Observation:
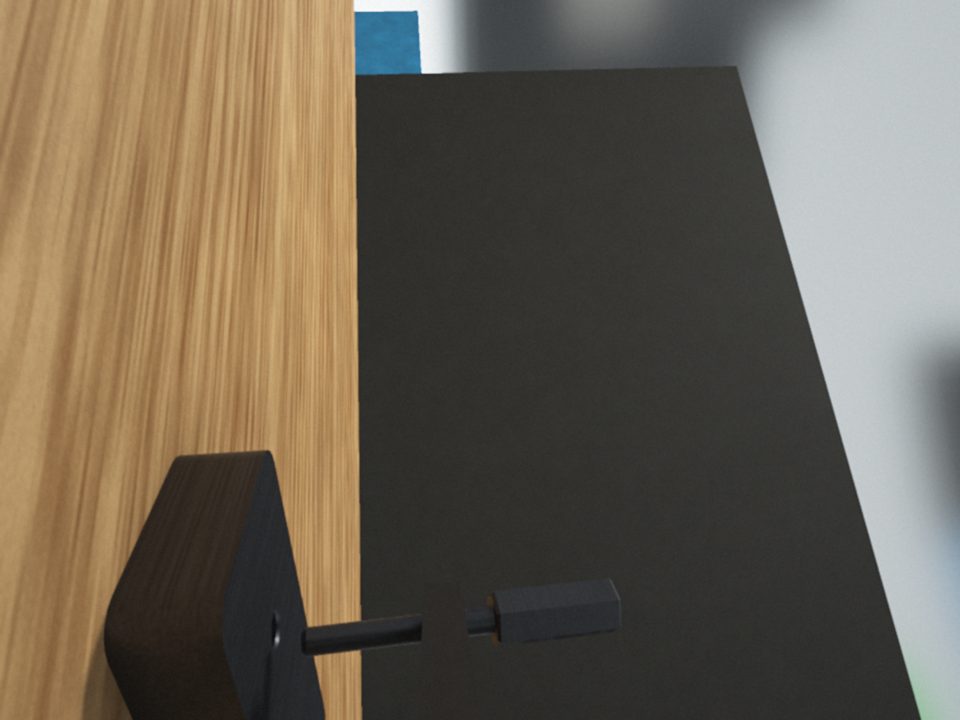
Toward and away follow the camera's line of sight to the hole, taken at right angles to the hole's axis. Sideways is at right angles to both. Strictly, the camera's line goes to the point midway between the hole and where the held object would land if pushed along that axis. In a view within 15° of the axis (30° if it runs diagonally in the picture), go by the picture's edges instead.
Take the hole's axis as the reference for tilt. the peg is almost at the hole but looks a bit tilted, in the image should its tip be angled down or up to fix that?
its tip should be angled up.
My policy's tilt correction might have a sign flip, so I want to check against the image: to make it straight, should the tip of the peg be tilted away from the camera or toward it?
The tip should be tilted away from the camera.
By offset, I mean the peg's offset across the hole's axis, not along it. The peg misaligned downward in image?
Yes
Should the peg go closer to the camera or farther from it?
Farther
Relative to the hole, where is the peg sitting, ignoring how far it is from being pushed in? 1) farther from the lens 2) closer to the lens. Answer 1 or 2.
2
